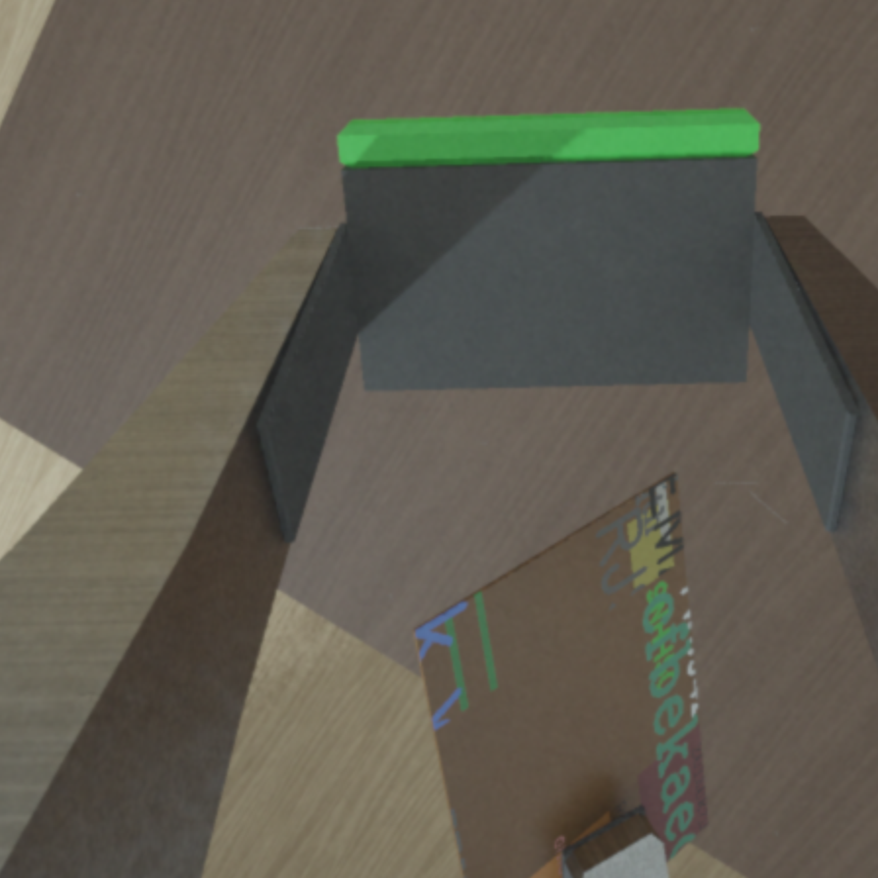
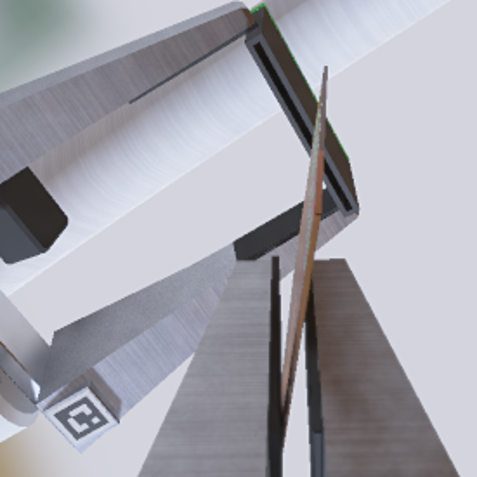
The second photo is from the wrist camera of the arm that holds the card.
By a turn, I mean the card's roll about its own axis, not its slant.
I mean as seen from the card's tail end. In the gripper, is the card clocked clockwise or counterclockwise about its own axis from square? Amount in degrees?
clockwise, 9°
